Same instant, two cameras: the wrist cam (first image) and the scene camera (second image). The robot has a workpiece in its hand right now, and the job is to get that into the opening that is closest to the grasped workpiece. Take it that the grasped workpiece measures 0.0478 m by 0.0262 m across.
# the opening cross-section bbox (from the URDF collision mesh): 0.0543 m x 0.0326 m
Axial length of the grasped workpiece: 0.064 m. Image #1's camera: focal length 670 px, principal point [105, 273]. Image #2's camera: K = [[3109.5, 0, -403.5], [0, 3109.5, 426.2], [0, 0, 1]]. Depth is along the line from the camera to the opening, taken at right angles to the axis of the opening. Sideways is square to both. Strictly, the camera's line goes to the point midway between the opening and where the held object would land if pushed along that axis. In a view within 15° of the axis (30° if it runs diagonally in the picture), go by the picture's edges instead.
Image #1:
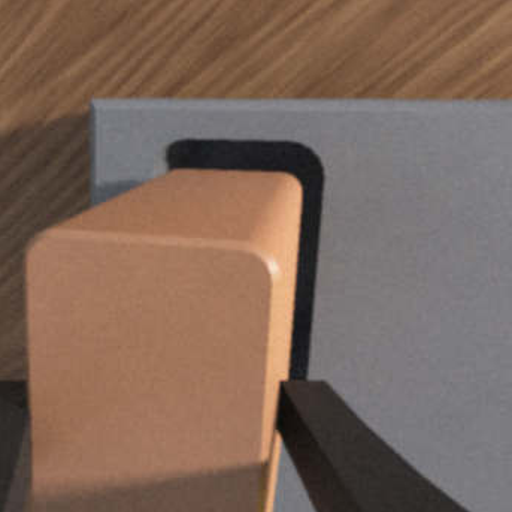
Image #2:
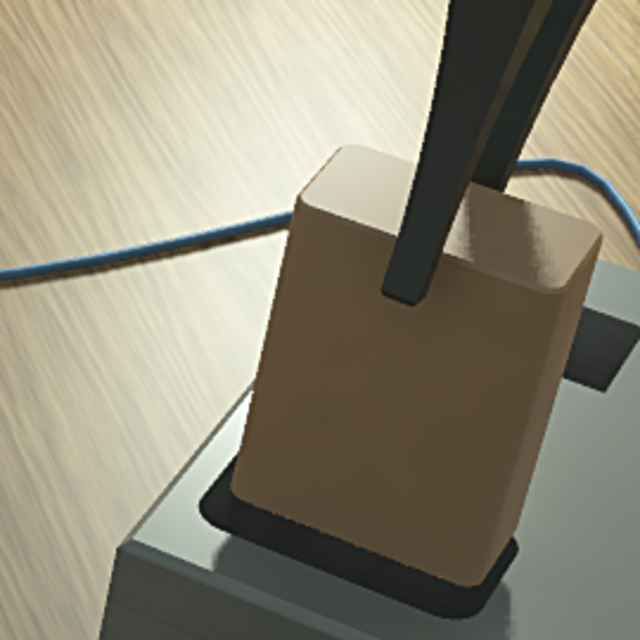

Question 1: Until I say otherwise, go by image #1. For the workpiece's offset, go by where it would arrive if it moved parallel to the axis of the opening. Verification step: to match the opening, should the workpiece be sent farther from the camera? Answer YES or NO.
NO

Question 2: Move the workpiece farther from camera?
No

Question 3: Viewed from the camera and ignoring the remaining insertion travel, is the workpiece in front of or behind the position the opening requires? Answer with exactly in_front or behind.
behind
